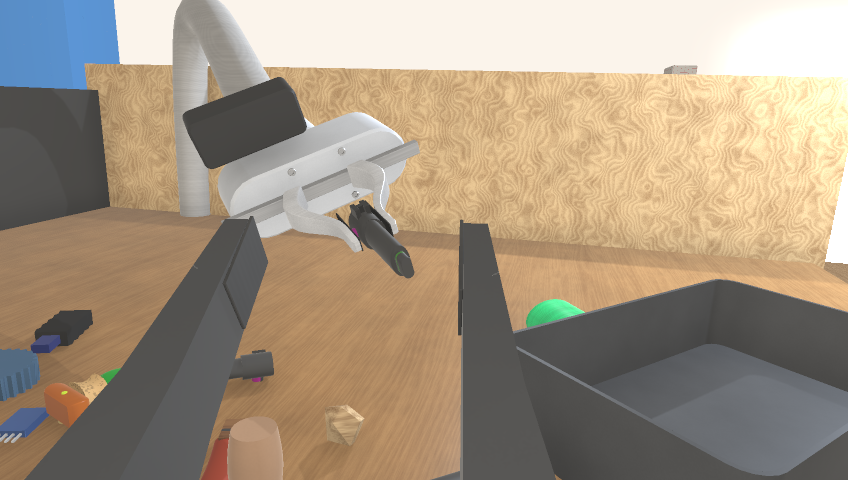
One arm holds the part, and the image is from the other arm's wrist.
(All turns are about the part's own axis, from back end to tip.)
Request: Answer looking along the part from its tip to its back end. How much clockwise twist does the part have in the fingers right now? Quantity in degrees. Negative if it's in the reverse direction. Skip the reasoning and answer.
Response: 0
